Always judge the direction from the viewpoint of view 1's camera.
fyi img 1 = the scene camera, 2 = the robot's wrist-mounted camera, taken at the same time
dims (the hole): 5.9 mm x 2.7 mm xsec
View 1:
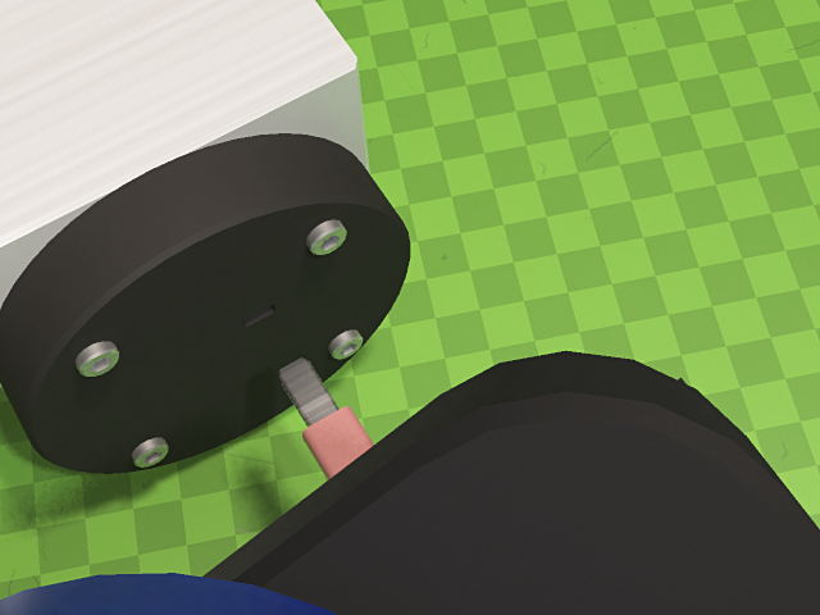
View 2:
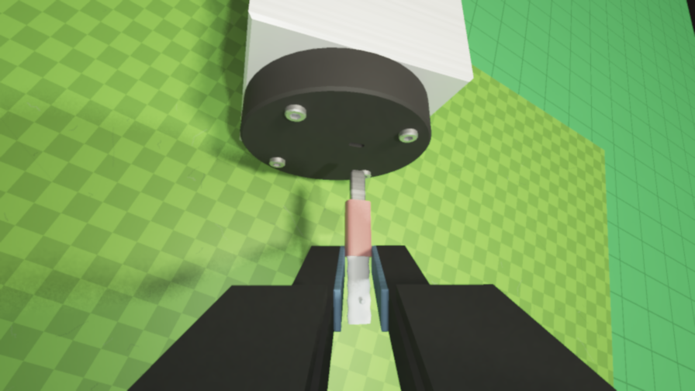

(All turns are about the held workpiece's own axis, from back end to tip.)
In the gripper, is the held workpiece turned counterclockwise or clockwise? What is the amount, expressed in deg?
Clockwise, 22°
